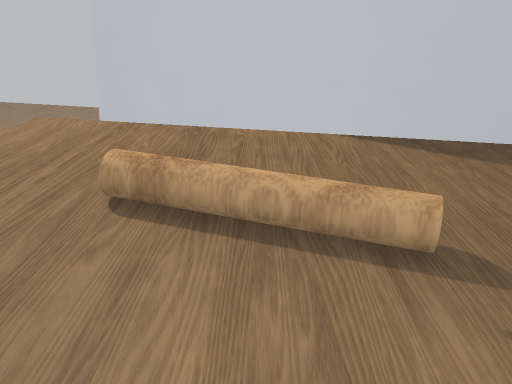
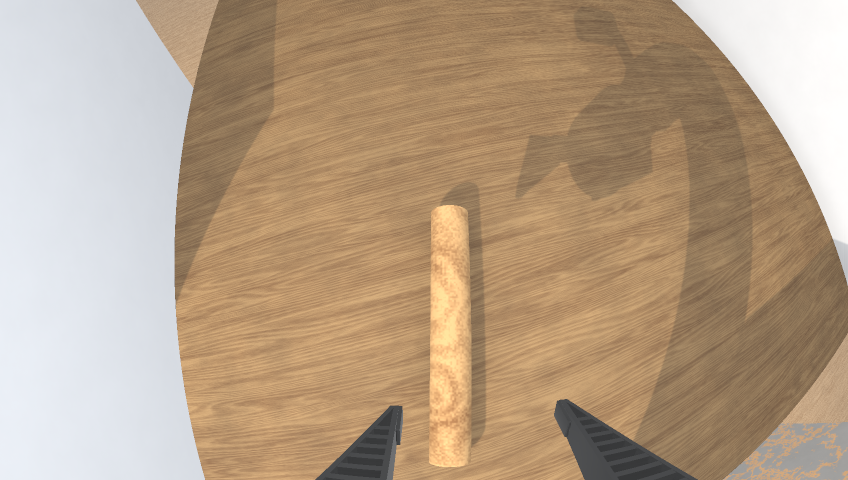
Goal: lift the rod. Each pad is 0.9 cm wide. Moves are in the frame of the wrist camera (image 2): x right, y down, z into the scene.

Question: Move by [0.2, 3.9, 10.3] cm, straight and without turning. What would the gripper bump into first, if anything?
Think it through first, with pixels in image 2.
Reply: Path of the gripper's tip: [481, 413] to [459, 393]
Height above the table: 14.7 cm to 3.6 cm
Nothing is in the way.
Answer: Nothing
